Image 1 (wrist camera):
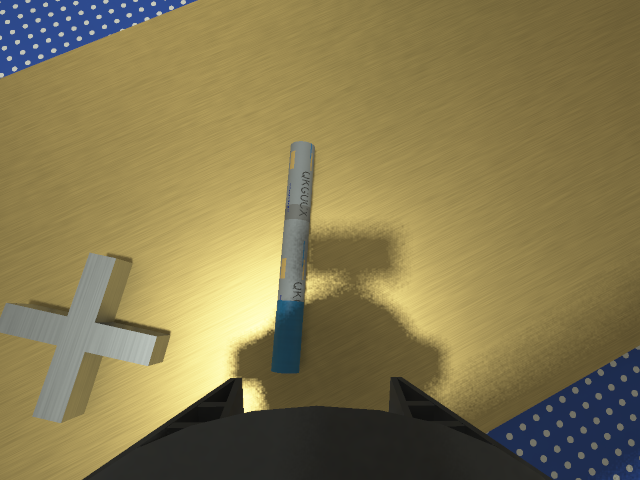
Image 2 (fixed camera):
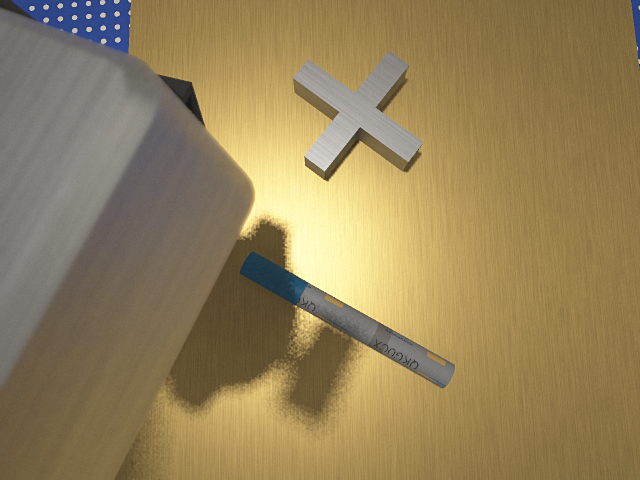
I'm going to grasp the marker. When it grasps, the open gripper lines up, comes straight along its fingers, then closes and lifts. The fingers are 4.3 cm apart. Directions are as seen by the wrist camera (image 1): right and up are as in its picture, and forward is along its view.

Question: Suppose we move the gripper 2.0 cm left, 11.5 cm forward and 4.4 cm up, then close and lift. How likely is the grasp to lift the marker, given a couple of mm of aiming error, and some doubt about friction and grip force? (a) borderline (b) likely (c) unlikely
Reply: b
